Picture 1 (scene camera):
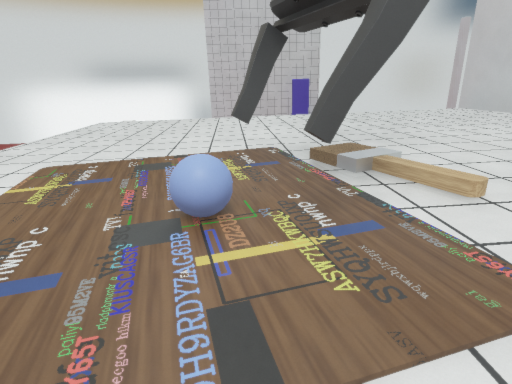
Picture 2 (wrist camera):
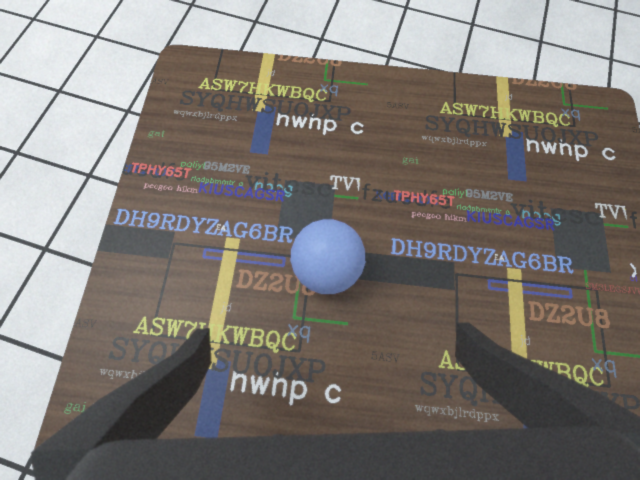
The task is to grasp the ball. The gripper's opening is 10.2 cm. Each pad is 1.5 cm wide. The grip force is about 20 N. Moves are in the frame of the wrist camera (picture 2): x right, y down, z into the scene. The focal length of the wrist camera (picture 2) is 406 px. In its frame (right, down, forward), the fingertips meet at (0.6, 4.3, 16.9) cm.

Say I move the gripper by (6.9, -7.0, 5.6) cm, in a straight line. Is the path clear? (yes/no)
no

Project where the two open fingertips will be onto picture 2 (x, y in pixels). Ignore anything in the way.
(362, 191) and (545, 189)

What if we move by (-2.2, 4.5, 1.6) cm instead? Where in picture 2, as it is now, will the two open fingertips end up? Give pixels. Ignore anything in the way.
(171, 435) and (396, 428)

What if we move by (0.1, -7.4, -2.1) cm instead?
(198, 155) and (477, 152)

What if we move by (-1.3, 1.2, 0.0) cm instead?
(178, 373) and (424, 367)
